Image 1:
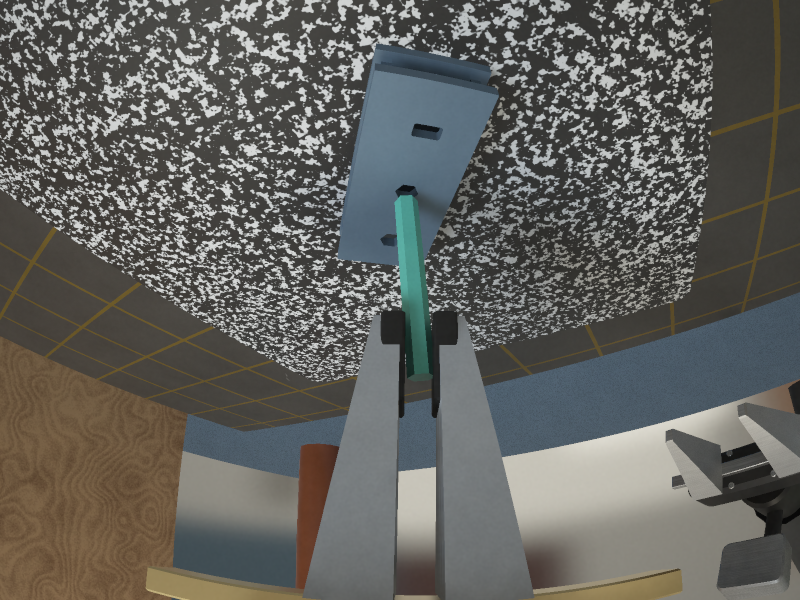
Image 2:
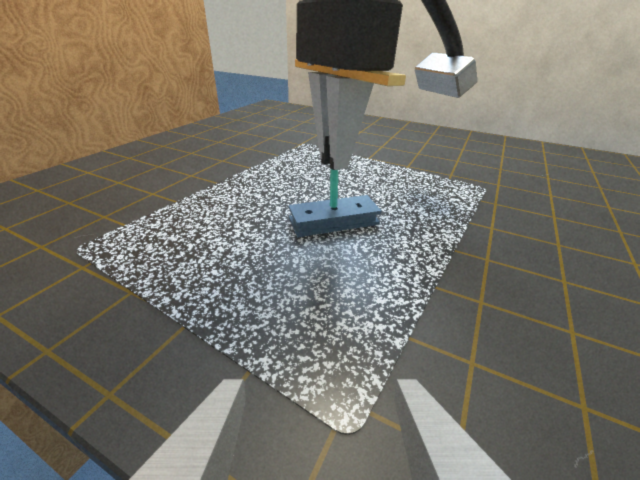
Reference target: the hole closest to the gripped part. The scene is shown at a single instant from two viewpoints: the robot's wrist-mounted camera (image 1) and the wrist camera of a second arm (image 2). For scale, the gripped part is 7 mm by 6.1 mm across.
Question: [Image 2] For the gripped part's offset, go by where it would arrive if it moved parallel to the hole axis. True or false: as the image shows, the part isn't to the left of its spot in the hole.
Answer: False
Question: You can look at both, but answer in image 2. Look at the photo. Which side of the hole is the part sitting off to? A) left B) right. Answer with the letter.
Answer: A
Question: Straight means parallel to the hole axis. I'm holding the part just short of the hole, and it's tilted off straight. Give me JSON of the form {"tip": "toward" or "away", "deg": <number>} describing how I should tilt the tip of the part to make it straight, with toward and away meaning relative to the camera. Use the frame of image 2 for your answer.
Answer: {"tip": "toward", "deg": 4}
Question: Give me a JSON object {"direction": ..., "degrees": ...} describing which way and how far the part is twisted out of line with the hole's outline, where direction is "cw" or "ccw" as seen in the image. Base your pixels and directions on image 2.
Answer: {"direction": "ccw", "degrees": 13}
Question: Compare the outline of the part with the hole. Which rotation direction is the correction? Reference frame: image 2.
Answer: Clockwise
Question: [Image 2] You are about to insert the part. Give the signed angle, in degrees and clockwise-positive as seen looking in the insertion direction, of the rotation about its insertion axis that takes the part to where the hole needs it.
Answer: +13°
